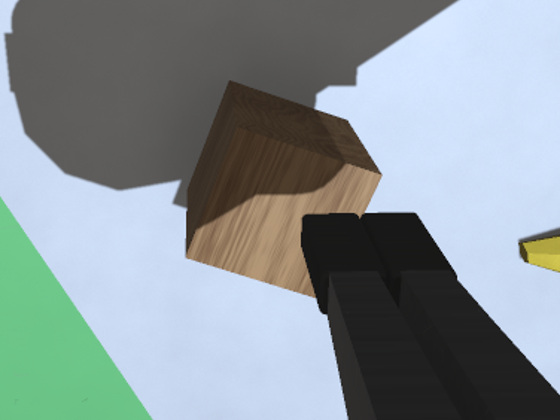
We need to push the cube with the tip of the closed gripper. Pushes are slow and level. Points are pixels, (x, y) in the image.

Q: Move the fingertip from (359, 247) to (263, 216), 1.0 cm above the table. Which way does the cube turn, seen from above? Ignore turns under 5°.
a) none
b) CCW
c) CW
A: c
